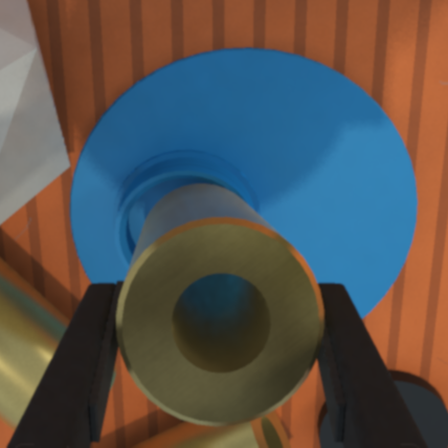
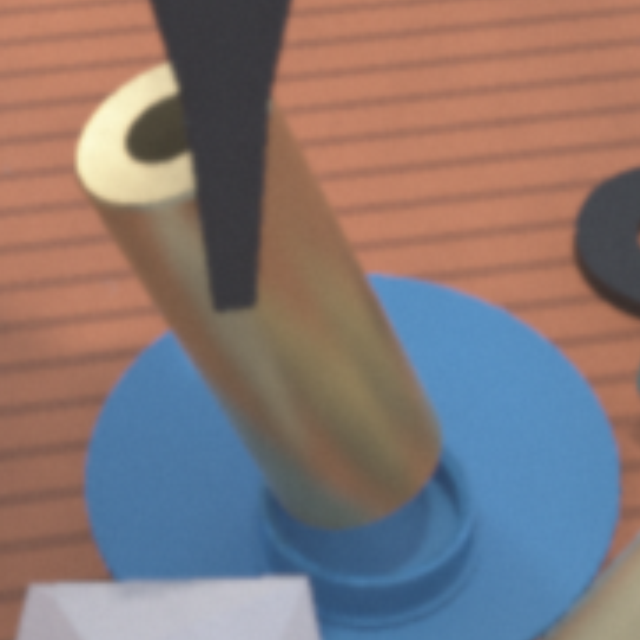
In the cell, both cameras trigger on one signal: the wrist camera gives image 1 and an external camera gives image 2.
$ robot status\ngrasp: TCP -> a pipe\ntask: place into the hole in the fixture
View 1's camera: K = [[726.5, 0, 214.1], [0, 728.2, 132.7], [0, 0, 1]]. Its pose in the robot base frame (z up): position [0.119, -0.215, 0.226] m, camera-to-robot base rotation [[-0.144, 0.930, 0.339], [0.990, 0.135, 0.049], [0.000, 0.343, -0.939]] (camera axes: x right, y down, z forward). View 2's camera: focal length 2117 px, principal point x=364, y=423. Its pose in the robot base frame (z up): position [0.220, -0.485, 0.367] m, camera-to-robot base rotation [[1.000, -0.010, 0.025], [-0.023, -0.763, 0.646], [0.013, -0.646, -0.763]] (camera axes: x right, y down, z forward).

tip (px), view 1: x=201, y=244
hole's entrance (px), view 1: x=185, y=236
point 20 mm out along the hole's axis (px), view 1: x=183, y=268
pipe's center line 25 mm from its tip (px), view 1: x=204, y=257
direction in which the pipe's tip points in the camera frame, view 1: [-0.06, 0.01, 1.00]
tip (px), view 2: x=356, y=454
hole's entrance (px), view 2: x=367, y=496
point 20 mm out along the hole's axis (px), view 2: x=368, y=435
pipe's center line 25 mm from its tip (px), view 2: x=314, y=380
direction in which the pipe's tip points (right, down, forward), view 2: [0.34, 0.61, 0.72]
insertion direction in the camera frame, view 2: [-0.01, 0.65, 0.76]
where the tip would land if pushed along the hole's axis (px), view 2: x=356, y=478
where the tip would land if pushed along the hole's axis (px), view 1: x=201, y=232
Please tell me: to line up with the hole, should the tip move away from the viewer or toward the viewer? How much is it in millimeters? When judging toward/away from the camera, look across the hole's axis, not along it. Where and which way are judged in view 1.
2 mm away
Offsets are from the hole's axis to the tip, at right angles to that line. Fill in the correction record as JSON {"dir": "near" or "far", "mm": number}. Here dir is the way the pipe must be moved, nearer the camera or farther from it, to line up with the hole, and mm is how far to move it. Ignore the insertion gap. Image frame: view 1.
{"dir": "far", "mm": 2}
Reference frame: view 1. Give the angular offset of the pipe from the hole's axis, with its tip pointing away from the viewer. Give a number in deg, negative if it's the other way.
21
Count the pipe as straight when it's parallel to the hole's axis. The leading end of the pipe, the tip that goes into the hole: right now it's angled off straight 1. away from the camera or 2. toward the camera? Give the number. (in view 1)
1
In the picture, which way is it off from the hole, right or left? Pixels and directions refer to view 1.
right
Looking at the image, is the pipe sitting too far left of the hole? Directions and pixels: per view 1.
No
